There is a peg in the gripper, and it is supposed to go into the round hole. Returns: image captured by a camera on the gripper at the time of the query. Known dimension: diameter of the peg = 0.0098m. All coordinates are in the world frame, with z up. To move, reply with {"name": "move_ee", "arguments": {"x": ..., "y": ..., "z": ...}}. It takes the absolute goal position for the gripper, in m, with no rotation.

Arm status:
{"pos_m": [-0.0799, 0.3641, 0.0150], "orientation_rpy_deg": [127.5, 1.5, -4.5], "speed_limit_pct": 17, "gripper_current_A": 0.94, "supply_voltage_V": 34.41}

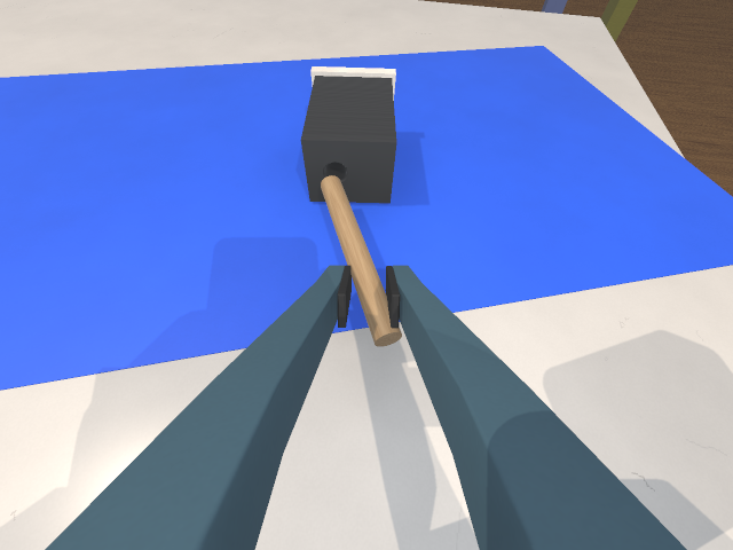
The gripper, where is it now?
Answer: [-0.0799, 0.3641, 0.0150]
